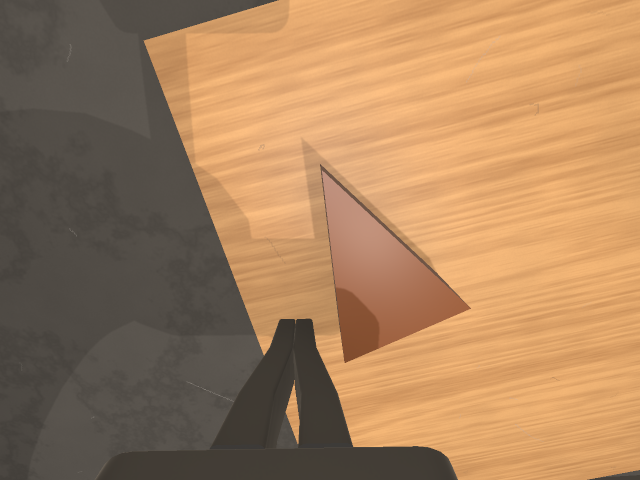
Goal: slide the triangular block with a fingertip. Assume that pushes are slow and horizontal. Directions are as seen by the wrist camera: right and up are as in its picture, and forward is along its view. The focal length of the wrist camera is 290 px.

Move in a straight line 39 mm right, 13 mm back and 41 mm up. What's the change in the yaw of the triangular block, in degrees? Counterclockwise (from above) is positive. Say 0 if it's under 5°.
20
